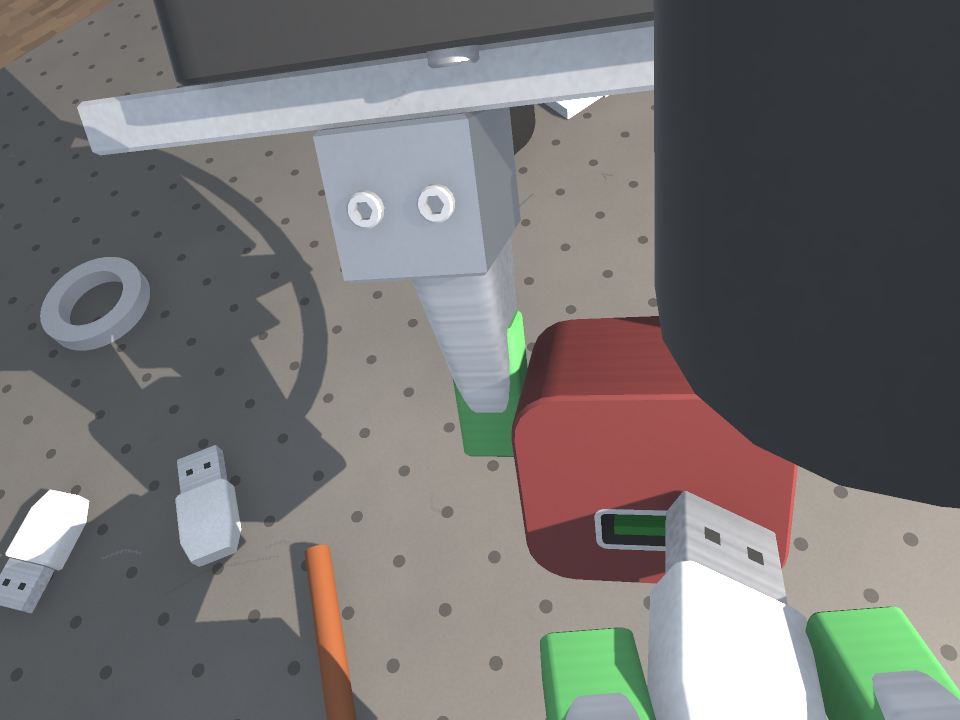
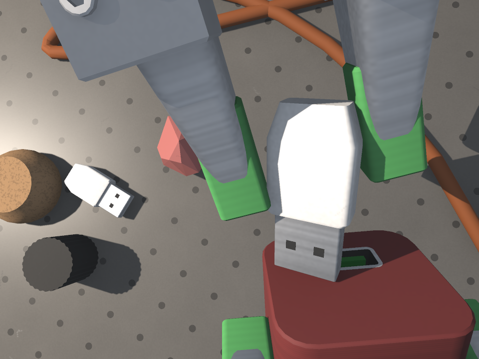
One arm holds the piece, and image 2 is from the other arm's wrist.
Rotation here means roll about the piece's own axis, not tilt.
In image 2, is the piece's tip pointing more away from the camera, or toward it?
away
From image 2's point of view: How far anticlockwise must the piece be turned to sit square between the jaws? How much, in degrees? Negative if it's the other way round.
26
